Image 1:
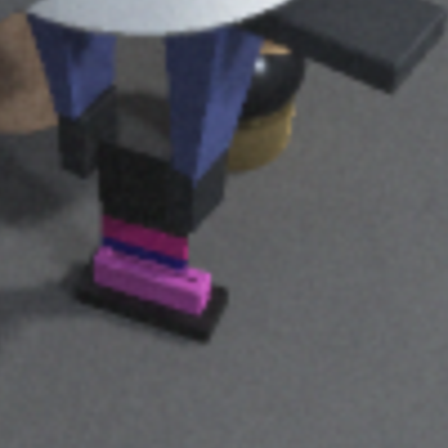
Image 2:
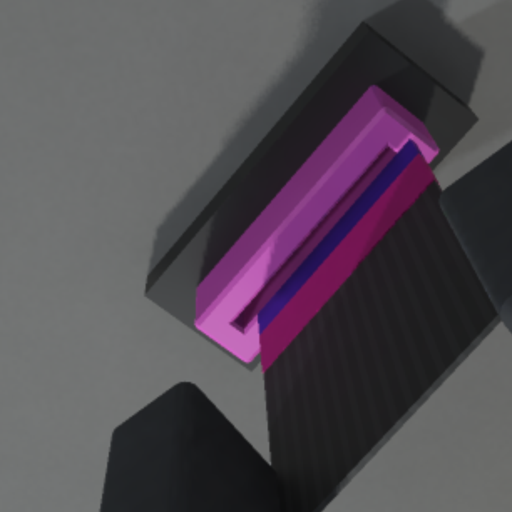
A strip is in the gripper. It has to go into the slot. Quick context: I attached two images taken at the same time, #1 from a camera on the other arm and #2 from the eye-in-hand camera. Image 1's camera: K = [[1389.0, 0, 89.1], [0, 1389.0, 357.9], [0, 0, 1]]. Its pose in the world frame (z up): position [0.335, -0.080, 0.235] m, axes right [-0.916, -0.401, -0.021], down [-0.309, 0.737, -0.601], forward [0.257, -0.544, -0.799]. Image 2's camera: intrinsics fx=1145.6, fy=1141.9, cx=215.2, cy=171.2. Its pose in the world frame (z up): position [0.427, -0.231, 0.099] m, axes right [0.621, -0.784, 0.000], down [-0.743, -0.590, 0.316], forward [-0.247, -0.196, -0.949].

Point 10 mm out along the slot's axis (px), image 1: [152, 234]
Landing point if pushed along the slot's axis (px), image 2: [333, 225]
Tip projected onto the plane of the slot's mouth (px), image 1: [143, 262]
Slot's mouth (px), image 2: [314, 241]
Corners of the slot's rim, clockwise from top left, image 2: [388, 146], [399, 155], [244, 330], [233, 322]
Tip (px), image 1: [143, 258]

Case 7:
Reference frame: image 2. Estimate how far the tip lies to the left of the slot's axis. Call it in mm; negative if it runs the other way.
-1.8

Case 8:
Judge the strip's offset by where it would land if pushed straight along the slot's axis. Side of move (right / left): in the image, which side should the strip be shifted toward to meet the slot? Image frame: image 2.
Left
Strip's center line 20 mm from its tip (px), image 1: [144, 192]

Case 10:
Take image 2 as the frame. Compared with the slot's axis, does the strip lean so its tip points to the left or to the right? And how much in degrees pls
0 degrees

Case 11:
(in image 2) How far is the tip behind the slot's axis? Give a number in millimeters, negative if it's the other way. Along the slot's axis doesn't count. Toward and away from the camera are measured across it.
-0.9

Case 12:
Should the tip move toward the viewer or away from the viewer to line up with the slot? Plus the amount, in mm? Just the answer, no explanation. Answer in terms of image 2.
Away, 0.9 mm

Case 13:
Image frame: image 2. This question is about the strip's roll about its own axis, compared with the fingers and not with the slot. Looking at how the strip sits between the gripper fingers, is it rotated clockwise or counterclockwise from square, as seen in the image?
Counterclockwise

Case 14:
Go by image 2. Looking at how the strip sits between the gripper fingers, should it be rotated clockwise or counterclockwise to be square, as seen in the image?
Clockwise
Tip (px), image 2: [334, 230]
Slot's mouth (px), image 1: [151, 266]
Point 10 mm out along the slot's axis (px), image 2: [325, 291]
